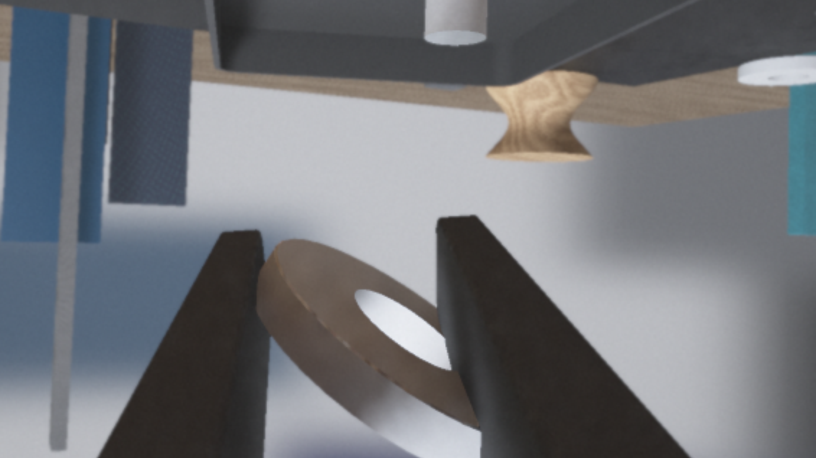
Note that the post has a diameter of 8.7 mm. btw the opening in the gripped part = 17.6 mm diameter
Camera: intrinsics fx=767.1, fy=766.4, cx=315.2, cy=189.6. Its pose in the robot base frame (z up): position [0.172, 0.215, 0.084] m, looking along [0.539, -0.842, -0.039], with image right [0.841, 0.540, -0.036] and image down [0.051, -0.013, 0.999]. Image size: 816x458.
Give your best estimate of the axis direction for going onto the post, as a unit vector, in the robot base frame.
[0.00, 0.00, -1.00]

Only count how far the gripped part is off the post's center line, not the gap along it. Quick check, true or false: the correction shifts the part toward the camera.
False

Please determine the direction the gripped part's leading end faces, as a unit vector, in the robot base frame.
[0.31, 0.45, -0.84]

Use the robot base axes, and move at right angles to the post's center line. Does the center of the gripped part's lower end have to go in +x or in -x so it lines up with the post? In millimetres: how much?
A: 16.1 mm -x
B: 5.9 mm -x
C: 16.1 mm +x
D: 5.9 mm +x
D

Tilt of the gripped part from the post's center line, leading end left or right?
right

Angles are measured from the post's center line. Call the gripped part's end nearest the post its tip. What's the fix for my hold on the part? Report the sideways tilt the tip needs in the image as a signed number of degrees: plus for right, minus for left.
-32°

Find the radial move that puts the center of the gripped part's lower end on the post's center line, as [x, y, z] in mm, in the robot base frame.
[5.9, 1.4, 0.0]

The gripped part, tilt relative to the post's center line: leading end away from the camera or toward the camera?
toward
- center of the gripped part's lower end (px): (408, 328)
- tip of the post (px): (455, 38)
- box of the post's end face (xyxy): [424, 30, 486, 45]
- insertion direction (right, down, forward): [0.04, -1.00, 0.04]
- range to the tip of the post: 11.3 cm
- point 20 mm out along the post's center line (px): (451, 177)
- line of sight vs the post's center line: 76°
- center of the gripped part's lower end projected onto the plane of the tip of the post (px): (417, 33)
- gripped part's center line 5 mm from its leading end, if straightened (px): (407, 364)
